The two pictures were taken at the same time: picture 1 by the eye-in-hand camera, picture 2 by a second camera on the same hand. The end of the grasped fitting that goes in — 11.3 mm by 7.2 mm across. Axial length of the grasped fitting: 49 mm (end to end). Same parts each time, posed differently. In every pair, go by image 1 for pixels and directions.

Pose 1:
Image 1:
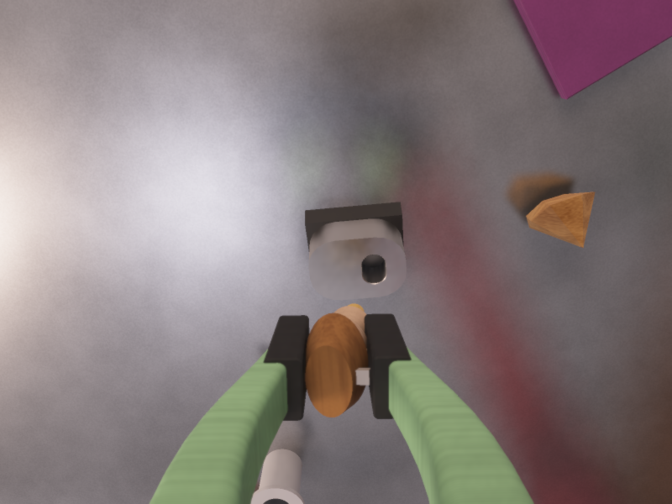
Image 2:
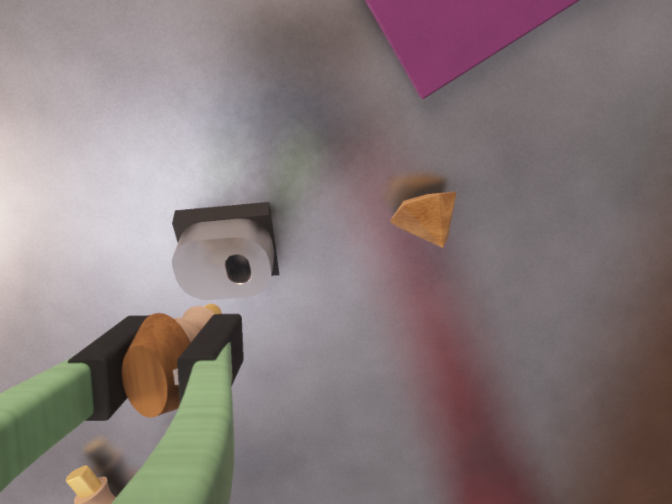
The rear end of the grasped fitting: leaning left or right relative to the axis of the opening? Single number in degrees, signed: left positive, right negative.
9
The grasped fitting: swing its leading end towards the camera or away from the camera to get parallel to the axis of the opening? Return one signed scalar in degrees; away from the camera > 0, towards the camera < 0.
-20
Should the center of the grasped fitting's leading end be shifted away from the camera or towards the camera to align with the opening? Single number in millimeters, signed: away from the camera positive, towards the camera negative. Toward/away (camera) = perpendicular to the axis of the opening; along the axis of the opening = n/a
-8.4
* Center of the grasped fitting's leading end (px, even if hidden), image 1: (354, 318)
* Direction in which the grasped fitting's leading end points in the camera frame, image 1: [0.18, -0.24, 0.95]

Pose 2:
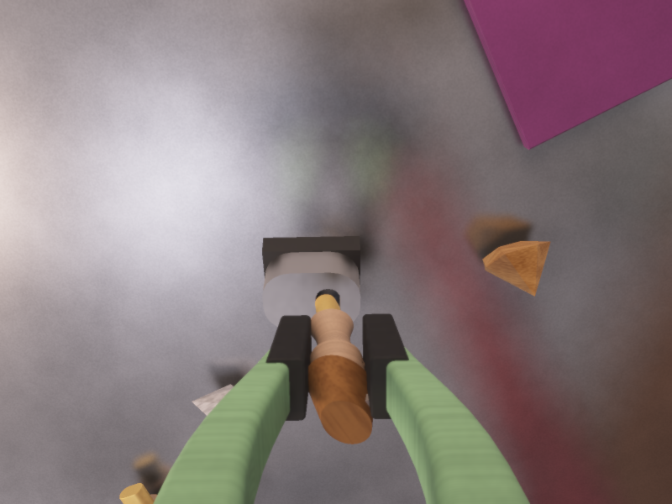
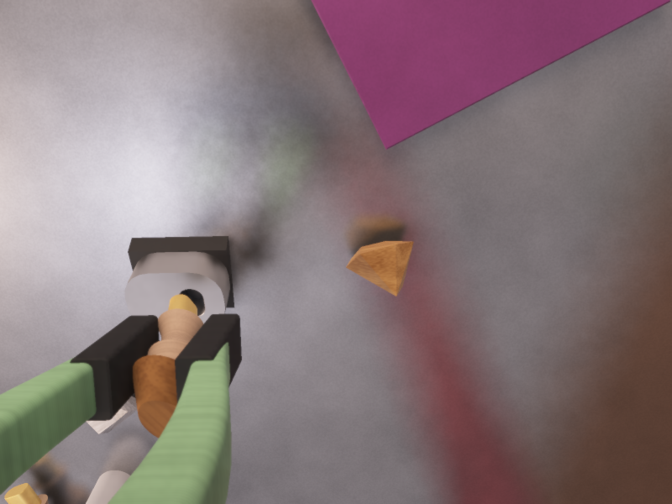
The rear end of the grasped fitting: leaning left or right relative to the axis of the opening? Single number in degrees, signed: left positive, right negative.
-6
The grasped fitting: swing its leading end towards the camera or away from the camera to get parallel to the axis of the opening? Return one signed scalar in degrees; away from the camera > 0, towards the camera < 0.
3
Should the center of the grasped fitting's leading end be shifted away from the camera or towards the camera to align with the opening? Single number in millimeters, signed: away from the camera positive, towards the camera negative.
6.6
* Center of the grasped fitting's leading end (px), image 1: (327, 305)
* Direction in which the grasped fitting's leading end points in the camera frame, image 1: [-0.12, -0.59, 0.80]

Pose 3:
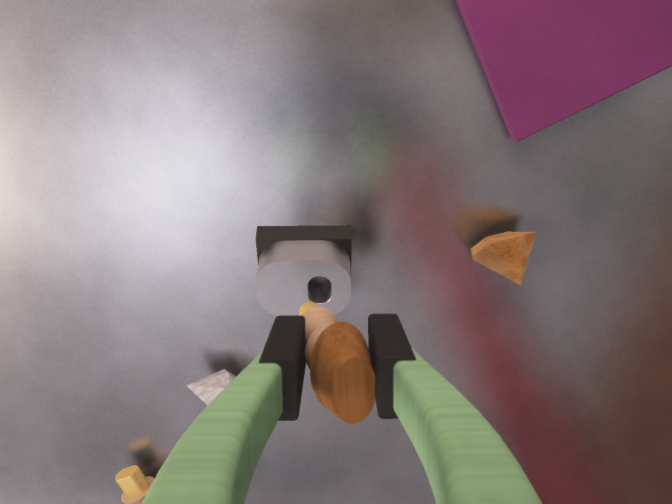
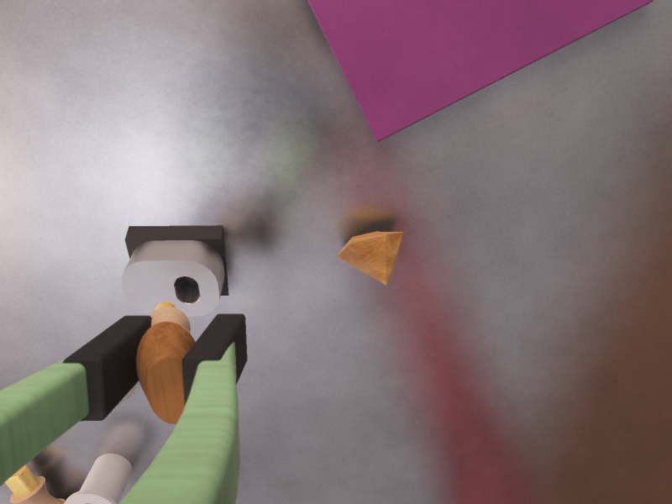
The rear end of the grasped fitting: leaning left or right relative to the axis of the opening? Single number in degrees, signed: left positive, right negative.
-16
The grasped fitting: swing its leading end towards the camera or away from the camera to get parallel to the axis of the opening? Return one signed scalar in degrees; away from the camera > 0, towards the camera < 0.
-16
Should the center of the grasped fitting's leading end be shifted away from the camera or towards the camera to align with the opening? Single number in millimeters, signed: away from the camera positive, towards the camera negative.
1.9
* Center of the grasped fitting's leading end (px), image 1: (308, 315)
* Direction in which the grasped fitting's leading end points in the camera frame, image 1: [-0.30, -0.32, 0.90]

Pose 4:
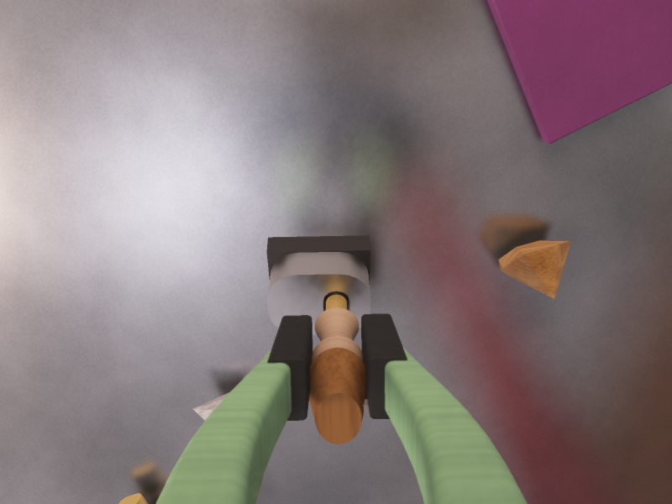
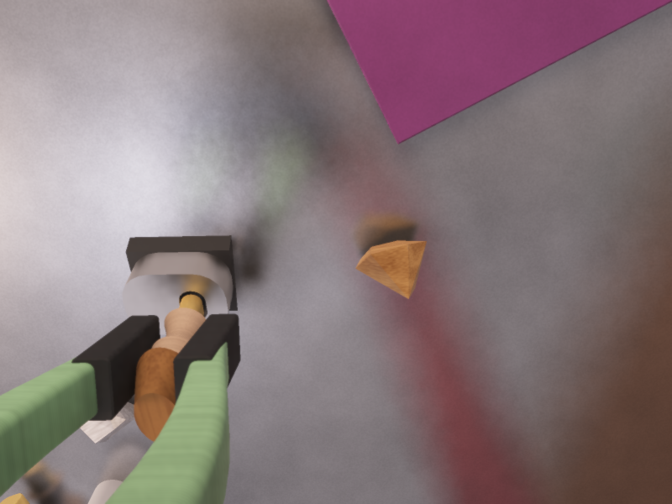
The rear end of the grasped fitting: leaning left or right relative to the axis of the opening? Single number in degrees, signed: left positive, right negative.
0
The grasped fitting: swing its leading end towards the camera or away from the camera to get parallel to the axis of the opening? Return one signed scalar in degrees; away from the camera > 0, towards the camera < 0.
0
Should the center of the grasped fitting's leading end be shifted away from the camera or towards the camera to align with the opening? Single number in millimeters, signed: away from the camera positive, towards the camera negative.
0.0
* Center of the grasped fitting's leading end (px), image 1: (336, 306)
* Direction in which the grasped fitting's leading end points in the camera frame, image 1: [-0.01, -0.56, 0.83]
